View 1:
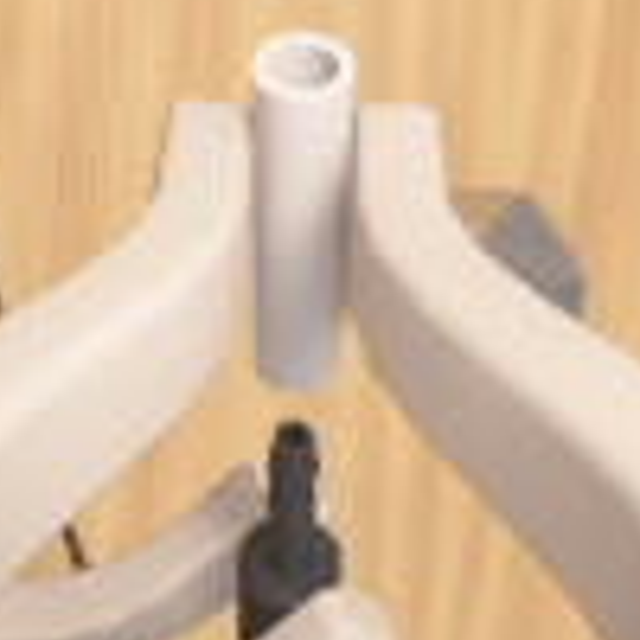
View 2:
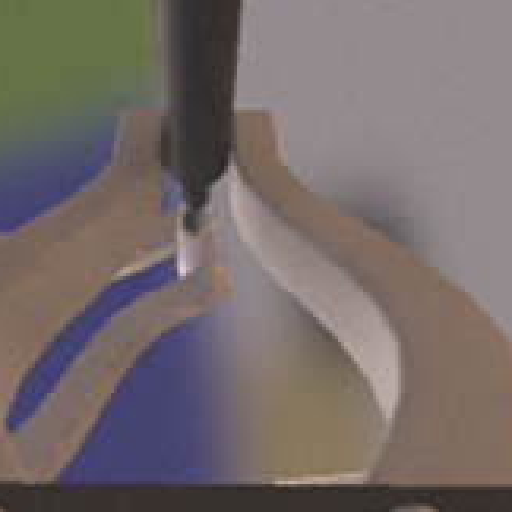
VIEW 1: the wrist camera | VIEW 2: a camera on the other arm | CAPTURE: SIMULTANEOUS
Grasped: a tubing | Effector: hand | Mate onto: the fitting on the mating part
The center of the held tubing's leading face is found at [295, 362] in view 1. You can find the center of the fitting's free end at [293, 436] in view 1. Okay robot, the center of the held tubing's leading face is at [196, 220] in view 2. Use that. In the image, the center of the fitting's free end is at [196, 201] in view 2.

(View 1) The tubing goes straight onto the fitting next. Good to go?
Yes. It's lined up and straight, so slide it straight on.
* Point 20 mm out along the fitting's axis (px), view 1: [297, 300]
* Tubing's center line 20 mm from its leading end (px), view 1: [299, 213]
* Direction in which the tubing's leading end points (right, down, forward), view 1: [0.00, 0.72, 0.69]
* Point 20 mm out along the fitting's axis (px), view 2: [196, 233]
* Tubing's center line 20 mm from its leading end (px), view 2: [196, 249]
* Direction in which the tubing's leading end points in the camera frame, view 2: [-0.01, -0.41, -0.91]
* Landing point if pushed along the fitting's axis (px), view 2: [196, 201]
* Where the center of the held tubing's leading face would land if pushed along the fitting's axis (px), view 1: [293, 436]

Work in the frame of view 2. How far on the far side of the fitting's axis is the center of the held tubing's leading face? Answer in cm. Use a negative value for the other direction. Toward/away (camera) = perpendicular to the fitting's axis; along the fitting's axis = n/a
0.0
